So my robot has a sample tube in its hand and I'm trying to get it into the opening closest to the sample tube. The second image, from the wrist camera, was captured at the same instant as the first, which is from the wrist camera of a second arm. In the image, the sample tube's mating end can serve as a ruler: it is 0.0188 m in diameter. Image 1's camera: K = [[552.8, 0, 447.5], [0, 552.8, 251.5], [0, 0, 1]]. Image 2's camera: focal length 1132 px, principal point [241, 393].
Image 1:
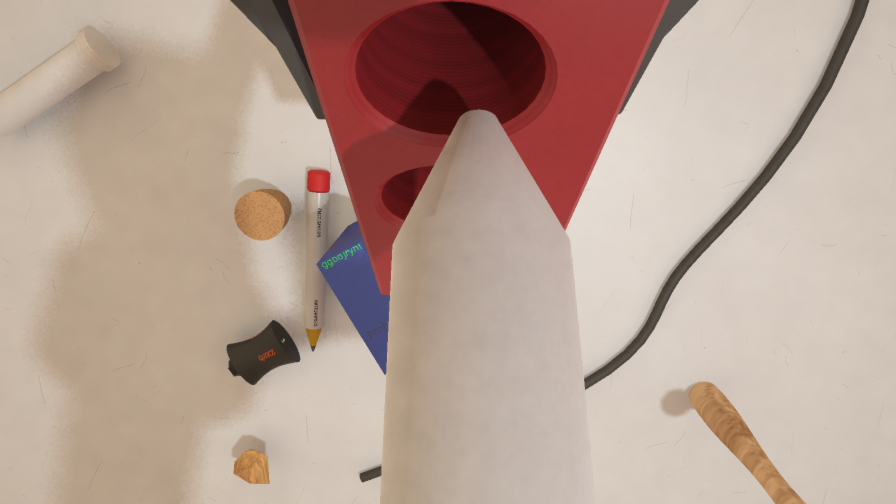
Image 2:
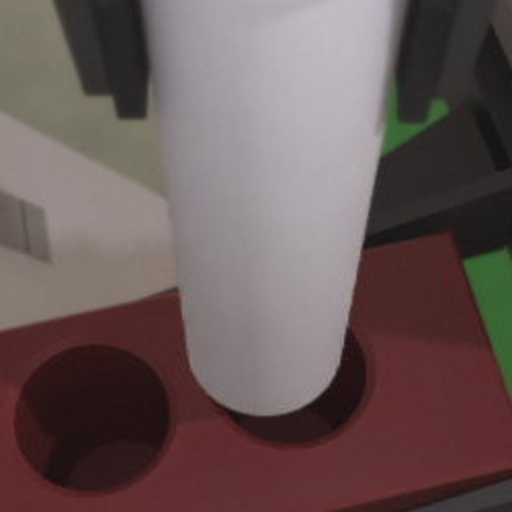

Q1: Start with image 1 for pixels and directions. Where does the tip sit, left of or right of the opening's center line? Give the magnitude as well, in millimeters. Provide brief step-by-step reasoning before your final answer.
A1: Tip at [477, 122], opening at [450, 86]
Gap along the axis ≈ 1.4 mm
Pushed straight in, it lands at [477, 112]
Its miss has a component of 26.9 px right
Scale that way ≈ 8.63 px/mm
Offset = 26.9 / 8.63 = 3.1 mm
Answer: right, 3.1 mm
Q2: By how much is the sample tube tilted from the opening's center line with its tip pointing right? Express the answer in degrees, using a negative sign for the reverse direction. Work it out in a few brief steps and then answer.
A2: Tip at [477, 122]
30 mm back along its center line: [483, 376]
If it were straight, that would be at [483, 376]
The difference has a component of 0.6 px right
At about 10.37 px/mm, that's 0.6 / 10.37 = 0.1 mm
Its tail end leans asin(0.1 / 30) = 0° that way
Answer: 0
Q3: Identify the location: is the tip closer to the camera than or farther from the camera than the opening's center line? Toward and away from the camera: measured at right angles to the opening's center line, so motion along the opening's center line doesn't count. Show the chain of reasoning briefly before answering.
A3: Image 1: tip at [477, 122], opening at [450, 86]
Image 2: tip at [262, 393], opening at [289, 367]
Let g be the gap along the axis, d the offset away from image 1's camera, and s the offset to the right in image 1
s ≈ 3.1 mm
In image 1 it looks 4.0 mm out along the axis: 0.76 g + 0.65 d - 0.02 s = 4.0
In image 2 it looks -3.3 mm across the axis (right is positive): -0.94 d + 0.34 s = -3.3
Solving: g = 1.4 mm, d = 4.6 mm
Answer: farther
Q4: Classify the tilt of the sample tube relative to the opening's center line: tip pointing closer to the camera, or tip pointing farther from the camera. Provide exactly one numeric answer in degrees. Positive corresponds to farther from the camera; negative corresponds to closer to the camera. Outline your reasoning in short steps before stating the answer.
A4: If it were straight, the sample tube would be seen about 53° from end-on
It's seen about 53° from end-on
Its tail end leans 53 - 53 = 0°
Answer: 0
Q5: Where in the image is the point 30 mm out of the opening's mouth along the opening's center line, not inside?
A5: [449, 350]
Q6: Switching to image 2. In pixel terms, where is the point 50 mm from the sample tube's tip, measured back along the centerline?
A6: [268, 199]
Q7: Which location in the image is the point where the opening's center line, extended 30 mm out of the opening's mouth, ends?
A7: [296, 265]
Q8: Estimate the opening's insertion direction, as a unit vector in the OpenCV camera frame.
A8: [0.01, 0.36, 0.93]
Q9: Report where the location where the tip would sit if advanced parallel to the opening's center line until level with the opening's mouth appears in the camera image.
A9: [262, 397]
